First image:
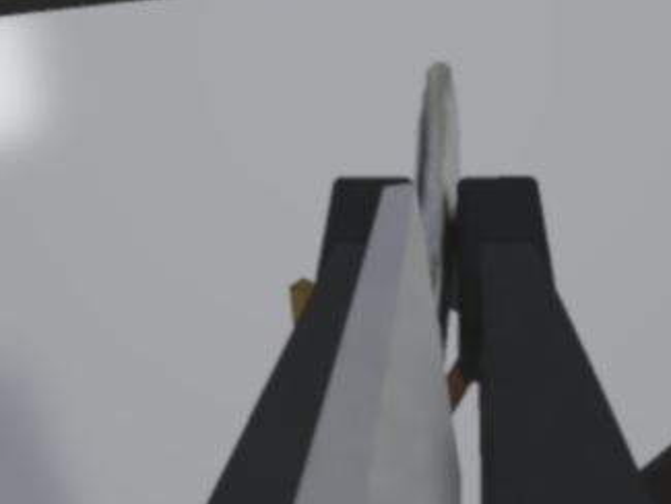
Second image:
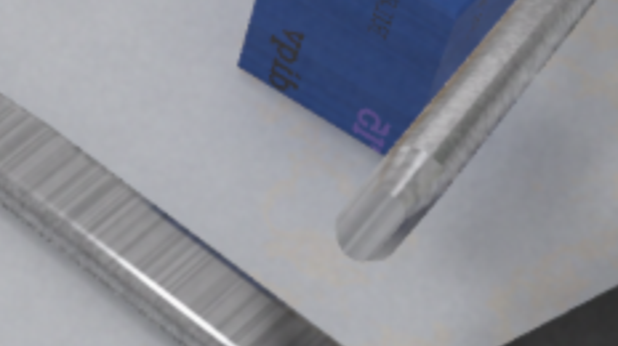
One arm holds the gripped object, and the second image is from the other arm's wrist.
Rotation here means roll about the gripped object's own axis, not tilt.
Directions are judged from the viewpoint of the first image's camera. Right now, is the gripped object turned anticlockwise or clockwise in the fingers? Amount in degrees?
anticlockwise, 8 deg
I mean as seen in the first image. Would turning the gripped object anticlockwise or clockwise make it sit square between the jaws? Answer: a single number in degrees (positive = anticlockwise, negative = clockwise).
-8
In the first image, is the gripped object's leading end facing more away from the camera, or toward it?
away
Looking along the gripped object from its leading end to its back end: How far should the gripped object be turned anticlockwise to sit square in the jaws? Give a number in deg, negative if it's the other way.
8
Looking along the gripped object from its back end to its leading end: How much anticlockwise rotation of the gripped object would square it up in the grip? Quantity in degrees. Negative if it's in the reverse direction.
-8
